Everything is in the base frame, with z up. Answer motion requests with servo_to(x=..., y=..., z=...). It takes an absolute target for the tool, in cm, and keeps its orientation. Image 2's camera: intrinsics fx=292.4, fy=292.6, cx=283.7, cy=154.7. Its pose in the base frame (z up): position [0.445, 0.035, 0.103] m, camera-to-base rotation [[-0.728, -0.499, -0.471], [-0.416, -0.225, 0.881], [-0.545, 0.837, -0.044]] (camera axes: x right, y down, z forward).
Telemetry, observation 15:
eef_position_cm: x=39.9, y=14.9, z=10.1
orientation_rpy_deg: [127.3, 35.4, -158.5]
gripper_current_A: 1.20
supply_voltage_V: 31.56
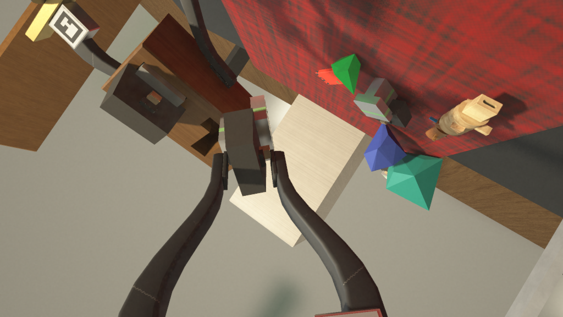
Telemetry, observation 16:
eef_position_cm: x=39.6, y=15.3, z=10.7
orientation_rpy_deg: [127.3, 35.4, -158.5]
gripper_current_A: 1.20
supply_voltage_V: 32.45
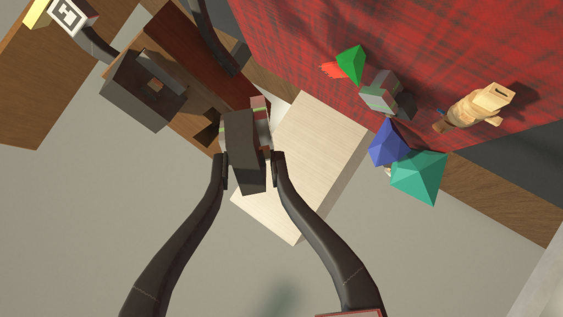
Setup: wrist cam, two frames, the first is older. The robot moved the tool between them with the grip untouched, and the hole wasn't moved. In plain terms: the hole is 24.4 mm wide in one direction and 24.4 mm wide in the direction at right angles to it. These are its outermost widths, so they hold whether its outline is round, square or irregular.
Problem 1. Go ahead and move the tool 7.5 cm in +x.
servo_to(x=47.1, y=15.3, z=10.7)
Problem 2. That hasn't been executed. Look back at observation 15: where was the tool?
x=39.9, y=14.9, z=10.1
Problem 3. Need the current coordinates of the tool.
x=39.6, y=15.3, z=10.7
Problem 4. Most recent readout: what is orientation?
[127.3, 35.4, -158.5]
